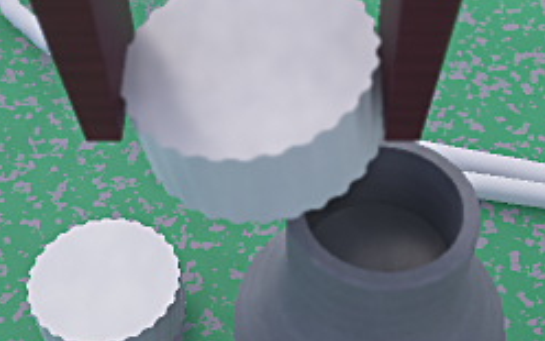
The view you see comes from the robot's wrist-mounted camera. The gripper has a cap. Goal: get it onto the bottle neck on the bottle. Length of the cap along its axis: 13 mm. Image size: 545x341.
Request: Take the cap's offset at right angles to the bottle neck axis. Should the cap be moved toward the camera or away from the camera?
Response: toward the camera

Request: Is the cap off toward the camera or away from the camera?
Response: away from the camera

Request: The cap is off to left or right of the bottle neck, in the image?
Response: Left

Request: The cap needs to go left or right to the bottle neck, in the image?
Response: Right

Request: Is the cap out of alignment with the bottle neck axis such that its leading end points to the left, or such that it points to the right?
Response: right

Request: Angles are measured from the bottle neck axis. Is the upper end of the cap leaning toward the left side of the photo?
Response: Yes

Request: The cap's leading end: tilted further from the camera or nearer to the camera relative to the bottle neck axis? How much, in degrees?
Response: further, 4°

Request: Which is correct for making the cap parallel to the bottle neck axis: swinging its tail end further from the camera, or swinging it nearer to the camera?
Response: further
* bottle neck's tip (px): (383, 205)
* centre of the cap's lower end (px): (264, 124)
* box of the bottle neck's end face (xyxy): [289, 136, 477, 284]
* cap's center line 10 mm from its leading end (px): (251, 73)
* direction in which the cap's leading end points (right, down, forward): [0.14, 0.54, 0.83]
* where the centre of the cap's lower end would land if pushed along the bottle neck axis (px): (267, 185)
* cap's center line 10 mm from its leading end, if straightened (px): (262, 69)
